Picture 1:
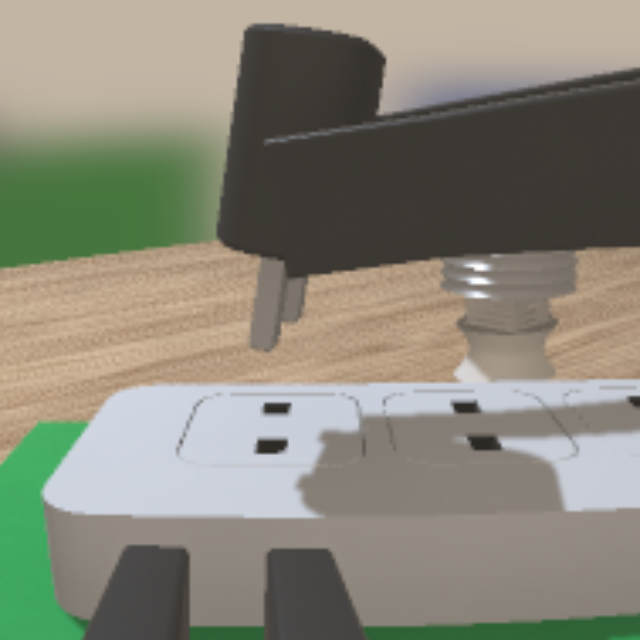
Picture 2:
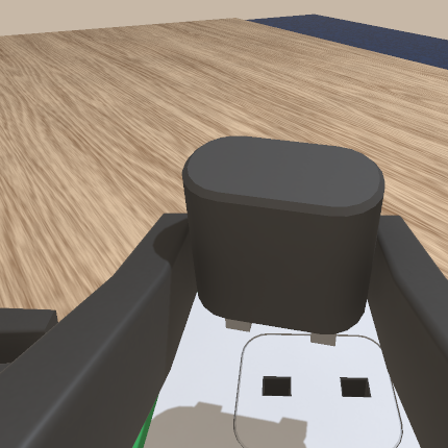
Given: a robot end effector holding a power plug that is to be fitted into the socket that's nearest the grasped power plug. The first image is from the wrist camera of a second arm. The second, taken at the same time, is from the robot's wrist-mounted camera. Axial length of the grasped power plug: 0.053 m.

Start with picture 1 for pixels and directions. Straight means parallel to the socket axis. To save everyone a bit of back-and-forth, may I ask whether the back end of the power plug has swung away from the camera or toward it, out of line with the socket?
Toward
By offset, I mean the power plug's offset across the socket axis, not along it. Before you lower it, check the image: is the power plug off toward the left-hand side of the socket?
No
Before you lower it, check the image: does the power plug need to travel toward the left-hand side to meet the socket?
Yes
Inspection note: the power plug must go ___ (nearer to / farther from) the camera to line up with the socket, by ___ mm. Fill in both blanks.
Farther from, 10.6 mm
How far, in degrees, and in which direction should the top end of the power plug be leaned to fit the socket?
9° to the left
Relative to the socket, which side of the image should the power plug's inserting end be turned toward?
Right
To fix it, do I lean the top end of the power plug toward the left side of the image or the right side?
Left side
